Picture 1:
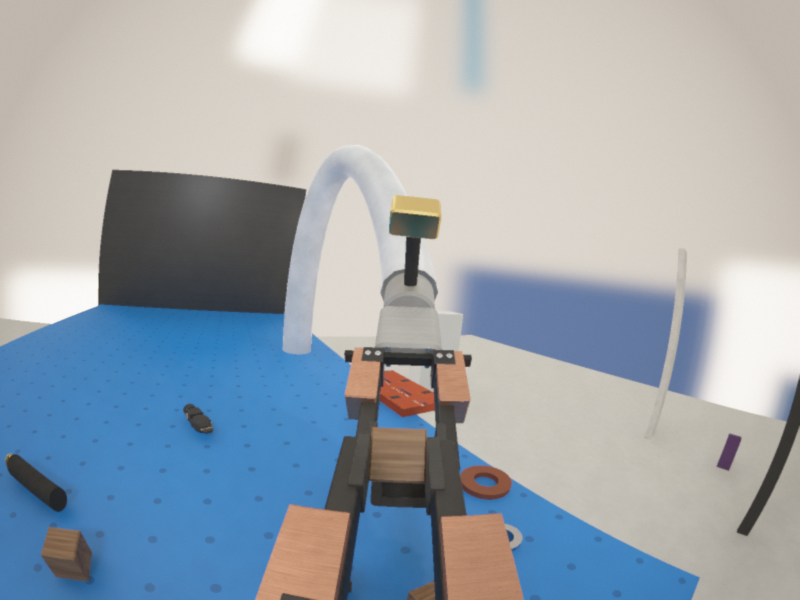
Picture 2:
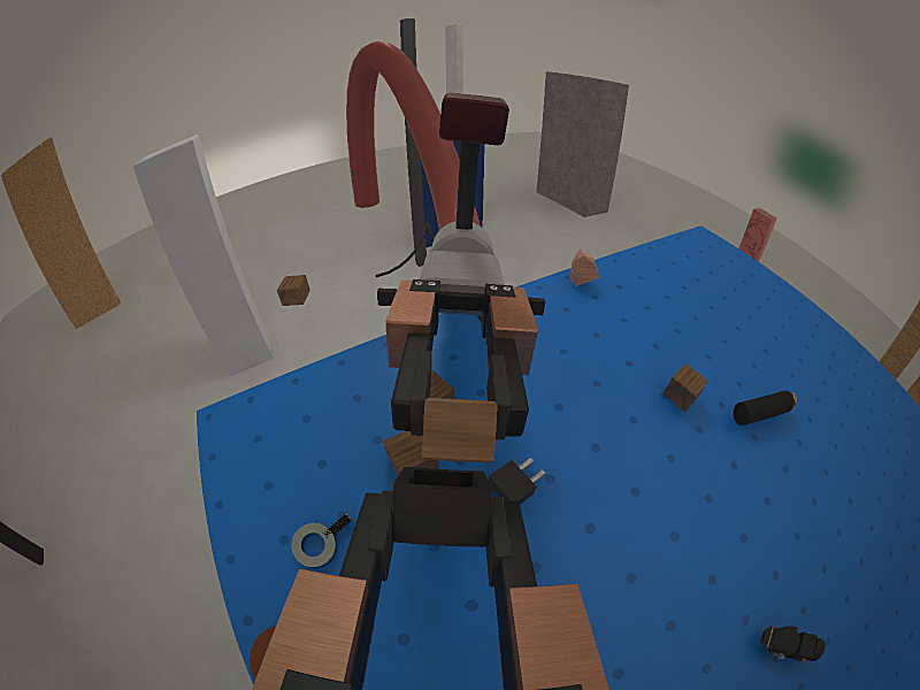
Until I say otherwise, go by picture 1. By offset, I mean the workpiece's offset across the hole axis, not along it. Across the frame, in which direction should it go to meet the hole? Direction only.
right
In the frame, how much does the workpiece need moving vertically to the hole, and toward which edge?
8.8 mm, toward the bottom edge
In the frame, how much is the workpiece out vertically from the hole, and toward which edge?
8.8 mm, toward the top edge
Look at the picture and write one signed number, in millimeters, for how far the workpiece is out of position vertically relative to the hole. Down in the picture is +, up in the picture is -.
-8.8 mm
